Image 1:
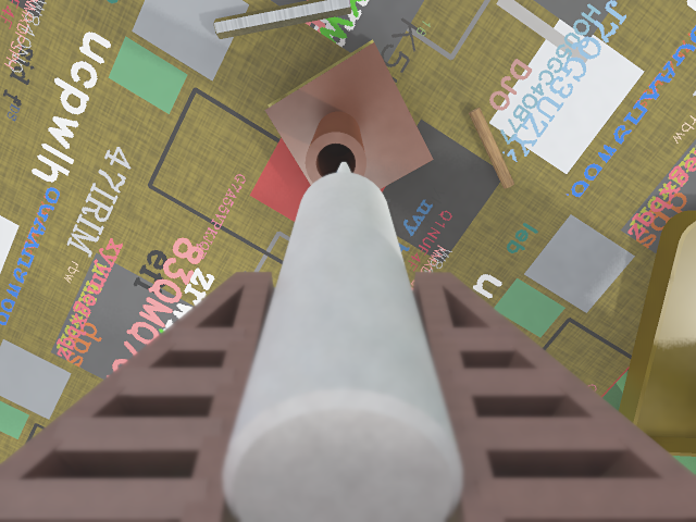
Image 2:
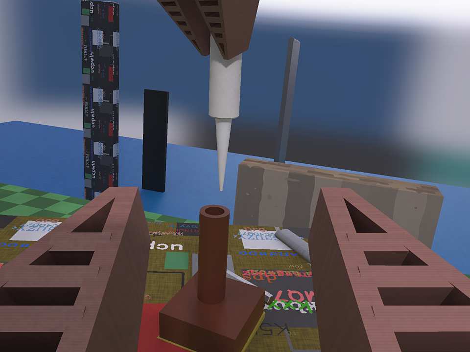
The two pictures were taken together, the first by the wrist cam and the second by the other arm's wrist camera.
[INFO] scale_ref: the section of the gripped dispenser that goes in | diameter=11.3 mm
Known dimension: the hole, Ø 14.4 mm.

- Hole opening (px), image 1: x=335, y=163
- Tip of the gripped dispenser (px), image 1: x=343, y=165
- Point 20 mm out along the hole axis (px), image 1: x=334, y=175
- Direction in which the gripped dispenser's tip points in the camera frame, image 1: [-0.01, -0.39, 0.92]
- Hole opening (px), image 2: x=214, y=211
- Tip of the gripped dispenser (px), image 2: x=221, y=190
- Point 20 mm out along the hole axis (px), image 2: x=215, y=185
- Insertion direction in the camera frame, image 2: [-0.05, 0.93, 0.36]
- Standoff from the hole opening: 17 mm
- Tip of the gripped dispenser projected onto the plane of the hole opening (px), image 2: x=220, y=211
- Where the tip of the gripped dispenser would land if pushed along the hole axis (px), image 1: x=343, y=155
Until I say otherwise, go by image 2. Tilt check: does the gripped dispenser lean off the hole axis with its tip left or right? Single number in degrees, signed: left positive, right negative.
-1
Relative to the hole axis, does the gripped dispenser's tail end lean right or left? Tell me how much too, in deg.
Left, 1°
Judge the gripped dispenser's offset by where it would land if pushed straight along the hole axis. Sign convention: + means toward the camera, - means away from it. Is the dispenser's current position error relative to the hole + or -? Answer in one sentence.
The error is +.
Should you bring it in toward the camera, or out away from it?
Out away from it
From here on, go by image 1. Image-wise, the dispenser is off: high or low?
High
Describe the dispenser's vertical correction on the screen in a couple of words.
Move it down
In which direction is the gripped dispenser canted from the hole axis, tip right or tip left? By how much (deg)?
0°
